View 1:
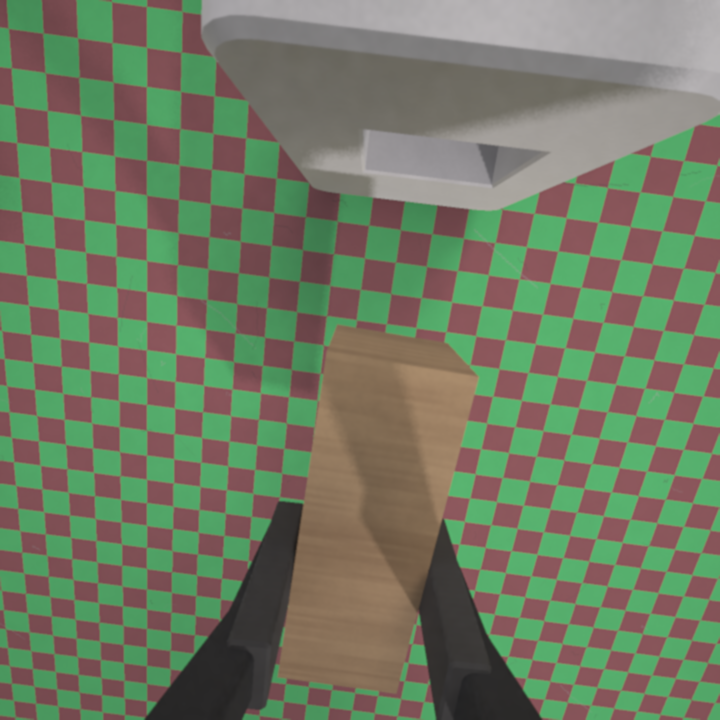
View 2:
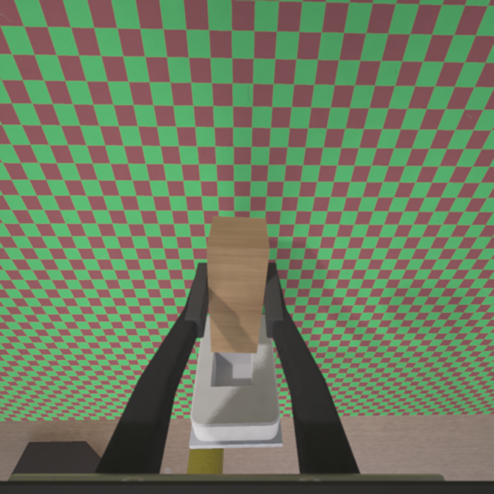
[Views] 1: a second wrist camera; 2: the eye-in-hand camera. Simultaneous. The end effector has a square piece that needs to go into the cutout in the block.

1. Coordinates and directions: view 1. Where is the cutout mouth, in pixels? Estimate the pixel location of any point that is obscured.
[438, 164]
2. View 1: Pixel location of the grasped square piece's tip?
[397, 346]
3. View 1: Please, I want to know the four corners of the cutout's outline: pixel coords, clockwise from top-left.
[362, 130], [546, 152], [491, 187], [364, 172]
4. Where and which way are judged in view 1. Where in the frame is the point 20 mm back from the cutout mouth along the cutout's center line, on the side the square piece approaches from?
[420, 282]
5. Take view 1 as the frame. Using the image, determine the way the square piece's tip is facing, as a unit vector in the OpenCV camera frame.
[0.17, -0.95, -0.26]
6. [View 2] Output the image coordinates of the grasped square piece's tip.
[234, 333]
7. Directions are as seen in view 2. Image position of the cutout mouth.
[232, 366]
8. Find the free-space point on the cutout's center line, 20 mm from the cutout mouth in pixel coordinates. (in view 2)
[231, 348]
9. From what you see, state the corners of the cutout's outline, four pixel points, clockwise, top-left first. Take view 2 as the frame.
[214, 348], [251, 348], [252, 385], [211, 386]
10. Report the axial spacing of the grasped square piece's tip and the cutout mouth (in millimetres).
32.6 mm
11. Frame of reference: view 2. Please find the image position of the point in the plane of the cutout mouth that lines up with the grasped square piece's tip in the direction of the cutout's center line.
[236, 363]
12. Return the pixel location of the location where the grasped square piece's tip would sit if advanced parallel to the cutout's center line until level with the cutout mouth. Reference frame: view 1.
[423, 164]
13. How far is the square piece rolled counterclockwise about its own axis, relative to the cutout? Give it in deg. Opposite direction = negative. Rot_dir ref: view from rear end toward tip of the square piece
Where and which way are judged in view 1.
-1.1
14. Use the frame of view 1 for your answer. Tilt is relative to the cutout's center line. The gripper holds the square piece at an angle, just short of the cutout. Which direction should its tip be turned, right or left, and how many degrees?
Left, 3.1 degrees
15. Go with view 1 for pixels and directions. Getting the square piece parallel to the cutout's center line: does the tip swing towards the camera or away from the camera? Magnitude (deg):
away, 0.8°
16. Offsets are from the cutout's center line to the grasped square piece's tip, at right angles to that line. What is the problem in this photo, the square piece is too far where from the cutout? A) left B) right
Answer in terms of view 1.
A
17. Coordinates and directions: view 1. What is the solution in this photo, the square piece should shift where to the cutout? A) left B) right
B
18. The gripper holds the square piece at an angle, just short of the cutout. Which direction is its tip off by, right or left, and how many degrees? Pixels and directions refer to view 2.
Left, 3.0 degrees
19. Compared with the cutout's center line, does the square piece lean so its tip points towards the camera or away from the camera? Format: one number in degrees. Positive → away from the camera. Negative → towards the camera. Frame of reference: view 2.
-1.0
